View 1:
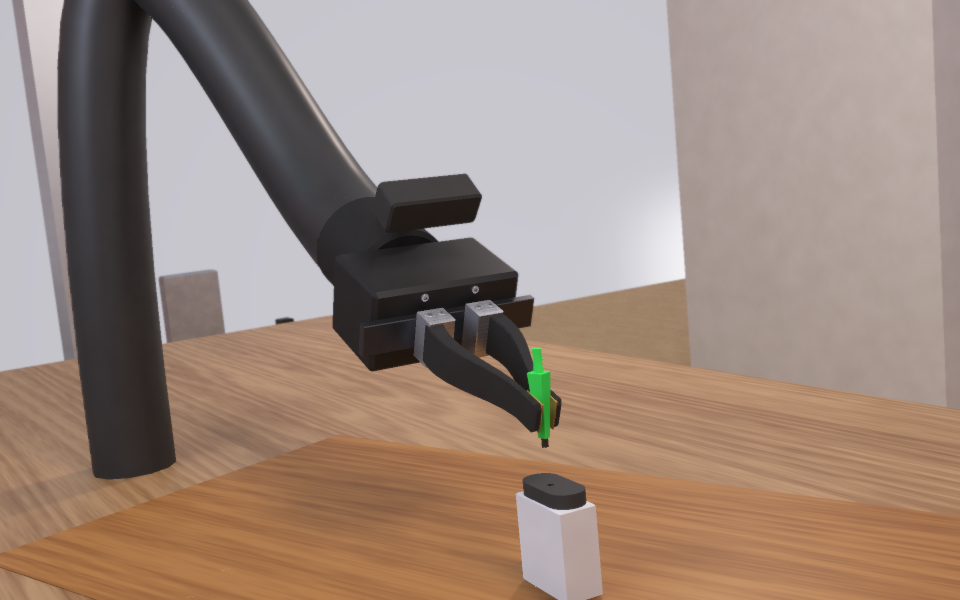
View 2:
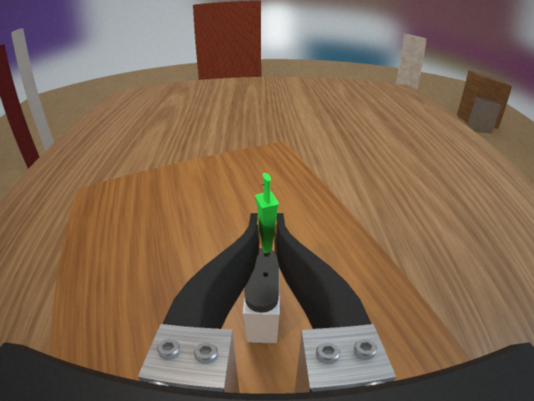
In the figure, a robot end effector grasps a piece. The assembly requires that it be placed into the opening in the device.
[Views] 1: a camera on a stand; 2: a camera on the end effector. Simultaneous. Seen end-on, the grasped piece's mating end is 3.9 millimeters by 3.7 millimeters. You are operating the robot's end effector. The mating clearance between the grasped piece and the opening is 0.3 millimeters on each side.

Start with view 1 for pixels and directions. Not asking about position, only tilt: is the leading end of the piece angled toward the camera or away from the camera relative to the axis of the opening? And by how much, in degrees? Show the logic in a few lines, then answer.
If it were straight, the piece would be seen about 74° from end-on
It's seen about 74° from end-on
Its tail end leans 74 - 74 = 0°
Final answer: 0 degrees
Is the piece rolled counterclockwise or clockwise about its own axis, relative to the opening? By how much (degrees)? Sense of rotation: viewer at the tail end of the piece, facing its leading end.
Hard to tell from this view: probably between 2 degrees clockwise and 41 degrees counterclockwise. I'd look again from closer, or from another side.
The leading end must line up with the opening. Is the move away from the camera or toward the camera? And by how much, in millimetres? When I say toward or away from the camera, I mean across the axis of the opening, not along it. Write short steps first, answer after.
View 1: leading end at x=545, y=447, opening at x=550, y=484
View 2: leading end at x=266, y=255, opening at x=265, y=274
Let g be the gap along the axis, d the offset away from view 1's camera, and s the offset to the right in view 1
s ≈ -1.2 mm
In view 1 it looks 19.9 mm out along the axis: 0.95 g + 0.3 d = 19.9
In view 2 it looks 11.1 mm out along the axis: 0.58 g - 0.69 d + 0.43 s = 11.1
Solving: g = 20.8 mm, d = 0.6 mm
Final answer: toward, 0.6 mm
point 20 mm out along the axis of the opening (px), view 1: x=547, y=448
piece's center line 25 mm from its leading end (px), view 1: x=541, y=401
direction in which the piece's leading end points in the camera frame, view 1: [0.09, 0.99, 0.13]
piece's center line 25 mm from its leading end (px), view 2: x=266, y=223
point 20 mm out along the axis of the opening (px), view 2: x=265, y=254
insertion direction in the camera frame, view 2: [0.00, 0.77, 0.64]
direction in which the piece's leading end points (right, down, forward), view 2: [0.00, 0.77, 0.64]
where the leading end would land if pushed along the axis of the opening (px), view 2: x=266, y=275
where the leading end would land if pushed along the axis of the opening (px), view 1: x=548, y=484
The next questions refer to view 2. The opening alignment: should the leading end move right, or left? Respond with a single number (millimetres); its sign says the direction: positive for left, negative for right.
0.8
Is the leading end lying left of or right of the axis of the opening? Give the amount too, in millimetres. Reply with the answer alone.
right, 0.8 mm
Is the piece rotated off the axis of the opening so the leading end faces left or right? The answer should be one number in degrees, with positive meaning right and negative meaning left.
0
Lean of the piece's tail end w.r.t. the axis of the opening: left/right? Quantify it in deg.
0 degrees
